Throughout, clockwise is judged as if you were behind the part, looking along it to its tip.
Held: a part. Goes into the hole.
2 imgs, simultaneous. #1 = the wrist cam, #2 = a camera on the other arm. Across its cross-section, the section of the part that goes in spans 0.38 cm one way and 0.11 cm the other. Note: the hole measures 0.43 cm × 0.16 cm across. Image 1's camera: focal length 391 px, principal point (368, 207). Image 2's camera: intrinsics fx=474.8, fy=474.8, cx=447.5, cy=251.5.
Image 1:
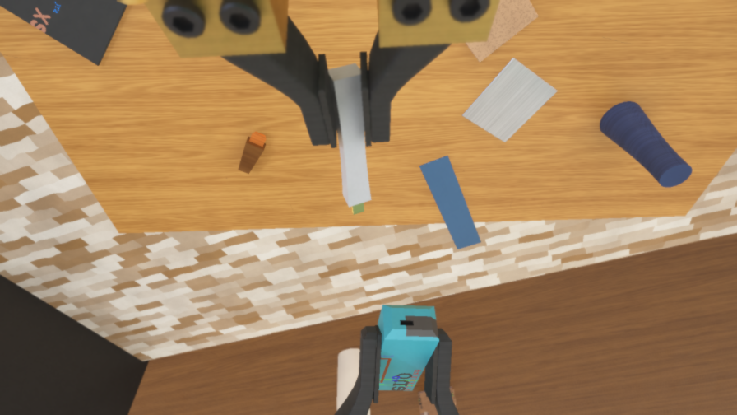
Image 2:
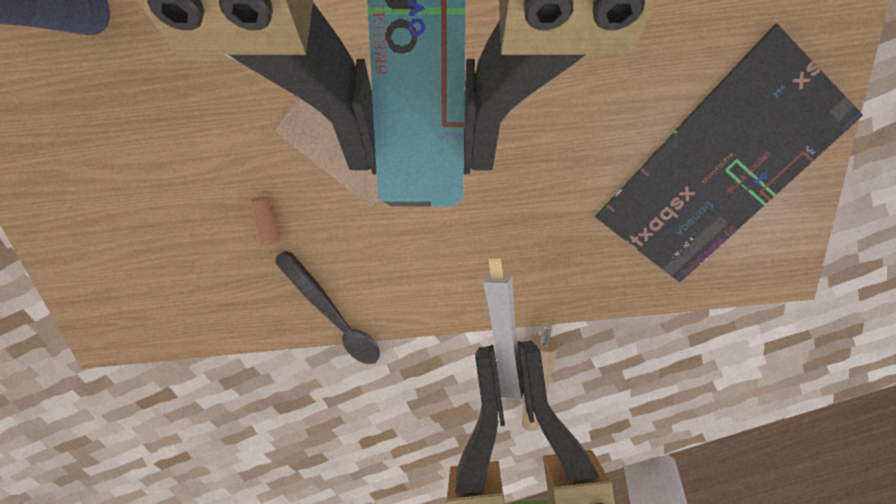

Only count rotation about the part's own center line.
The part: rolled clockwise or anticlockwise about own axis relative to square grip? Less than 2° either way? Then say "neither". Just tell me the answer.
Anticlockwise

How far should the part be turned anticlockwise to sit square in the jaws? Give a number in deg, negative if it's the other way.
-20.3

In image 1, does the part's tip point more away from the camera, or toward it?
Away
